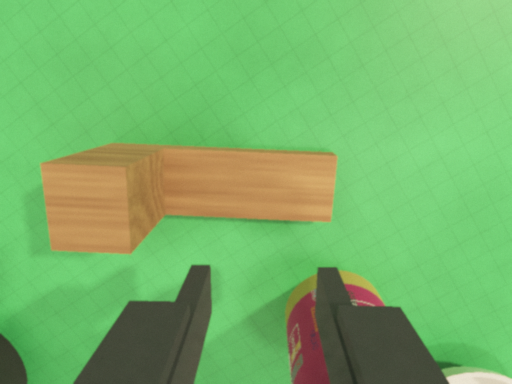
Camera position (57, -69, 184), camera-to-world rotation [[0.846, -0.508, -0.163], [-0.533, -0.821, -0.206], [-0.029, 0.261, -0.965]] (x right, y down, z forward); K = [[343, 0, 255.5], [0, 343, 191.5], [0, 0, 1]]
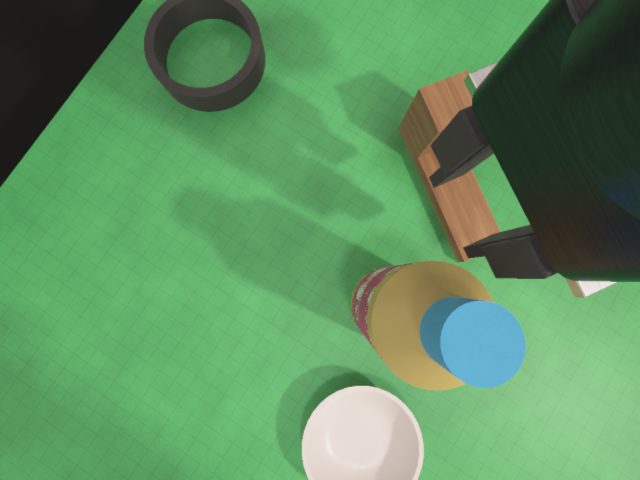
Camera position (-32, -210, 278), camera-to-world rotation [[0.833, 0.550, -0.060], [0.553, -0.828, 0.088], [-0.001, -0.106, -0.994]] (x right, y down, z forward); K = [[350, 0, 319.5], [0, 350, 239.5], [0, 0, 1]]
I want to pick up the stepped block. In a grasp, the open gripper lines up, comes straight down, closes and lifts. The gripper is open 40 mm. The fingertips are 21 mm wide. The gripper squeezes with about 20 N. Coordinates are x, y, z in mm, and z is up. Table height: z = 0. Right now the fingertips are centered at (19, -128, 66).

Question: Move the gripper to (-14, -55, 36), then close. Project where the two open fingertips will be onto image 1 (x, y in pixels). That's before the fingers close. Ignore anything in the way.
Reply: (68, 160) and (158, 161)

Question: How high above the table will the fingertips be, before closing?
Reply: 36 mm

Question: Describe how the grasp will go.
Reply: It's held firmly, and lifts cleanly.
